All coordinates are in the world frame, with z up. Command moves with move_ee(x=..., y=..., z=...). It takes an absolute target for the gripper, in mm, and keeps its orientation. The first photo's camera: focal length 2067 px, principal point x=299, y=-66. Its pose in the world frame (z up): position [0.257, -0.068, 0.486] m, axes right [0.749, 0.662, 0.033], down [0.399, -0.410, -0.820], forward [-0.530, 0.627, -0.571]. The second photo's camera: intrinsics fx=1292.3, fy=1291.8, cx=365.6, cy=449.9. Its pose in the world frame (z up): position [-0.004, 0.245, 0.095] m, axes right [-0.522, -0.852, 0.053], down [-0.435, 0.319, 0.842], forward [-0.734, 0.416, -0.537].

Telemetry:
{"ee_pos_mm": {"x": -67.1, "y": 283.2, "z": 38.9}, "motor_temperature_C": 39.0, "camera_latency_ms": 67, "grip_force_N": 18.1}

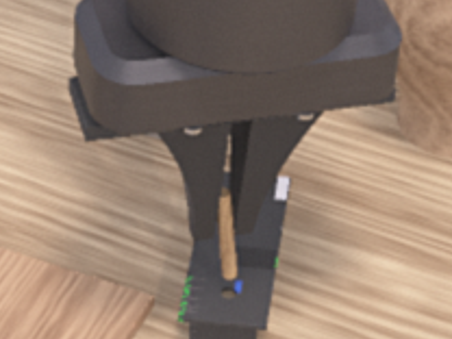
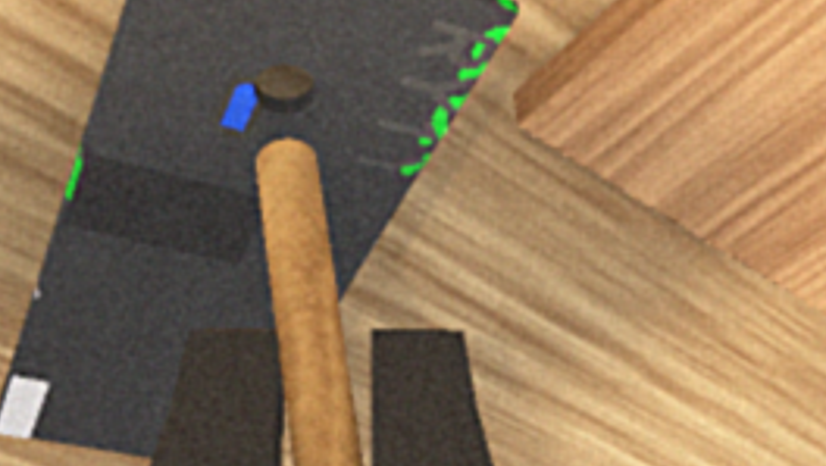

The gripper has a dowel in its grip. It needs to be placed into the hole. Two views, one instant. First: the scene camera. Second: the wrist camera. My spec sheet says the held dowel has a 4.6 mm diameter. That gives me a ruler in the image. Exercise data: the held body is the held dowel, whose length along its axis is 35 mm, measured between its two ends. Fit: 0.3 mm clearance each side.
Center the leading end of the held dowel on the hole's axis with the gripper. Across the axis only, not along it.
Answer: move_ee(x=-67.9, y=283.7, z=38.9)
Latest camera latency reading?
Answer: 67 ms
